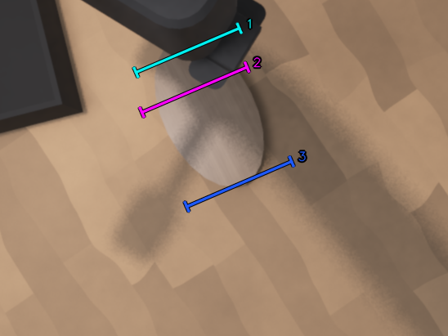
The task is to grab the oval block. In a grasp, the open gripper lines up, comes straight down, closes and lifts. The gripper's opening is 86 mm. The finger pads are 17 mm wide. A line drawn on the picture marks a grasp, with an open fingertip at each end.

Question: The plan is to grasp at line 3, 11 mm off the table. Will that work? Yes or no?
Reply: No
